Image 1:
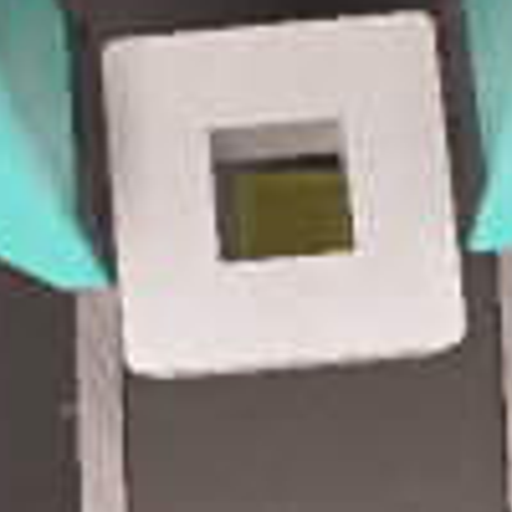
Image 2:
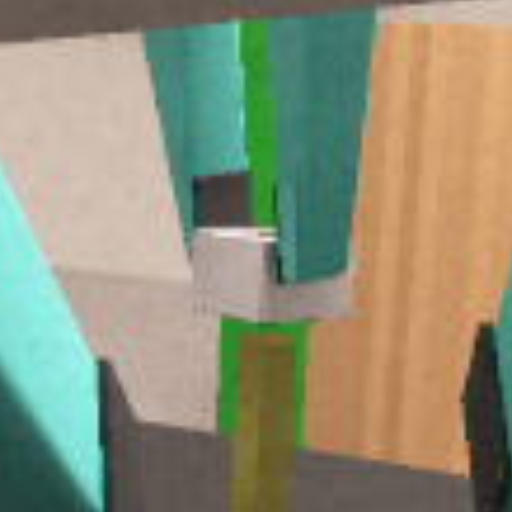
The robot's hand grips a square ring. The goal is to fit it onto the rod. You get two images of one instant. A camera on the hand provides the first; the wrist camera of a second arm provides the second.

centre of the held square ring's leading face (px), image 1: [283, 216]
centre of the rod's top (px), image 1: [289, 222]
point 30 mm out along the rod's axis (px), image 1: [273, 169]
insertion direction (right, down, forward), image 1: [0.06, 0.18, 0.98]
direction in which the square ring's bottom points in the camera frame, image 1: [0.03, 0.15, 0.99]
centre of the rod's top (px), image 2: [267, 334]
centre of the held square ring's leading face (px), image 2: [270, 314]
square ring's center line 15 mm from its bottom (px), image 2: [273, 251]
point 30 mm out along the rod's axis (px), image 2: [274, 209]
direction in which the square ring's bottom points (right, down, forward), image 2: [-0.05, 0.97, 0.22]
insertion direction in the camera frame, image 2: [-0.05, 0.96, 0.27]
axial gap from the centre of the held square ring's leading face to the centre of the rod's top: 5.0 mm
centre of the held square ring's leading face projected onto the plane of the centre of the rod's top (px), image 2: [269, 334]
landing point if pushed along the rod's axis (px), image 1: [286, 224]
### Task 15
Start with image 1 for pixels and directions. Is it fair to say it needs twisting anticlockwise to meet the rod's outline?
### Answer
No
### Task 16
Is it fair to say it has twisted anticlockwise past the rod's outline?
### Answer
Yes
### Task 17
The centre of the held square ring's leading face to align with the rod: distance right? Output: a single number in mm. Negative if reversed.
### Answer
0.4
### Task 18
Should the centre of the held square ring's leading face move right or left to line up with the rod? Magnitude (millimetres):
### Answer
right, 0.4 mm
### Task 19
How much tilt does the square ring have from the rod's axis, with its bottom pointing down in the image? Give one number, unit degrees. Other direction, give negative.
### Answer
-1
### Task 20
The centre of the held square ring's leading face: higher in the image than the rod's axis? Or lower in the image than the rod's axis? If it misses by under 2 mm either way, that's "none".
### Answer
none
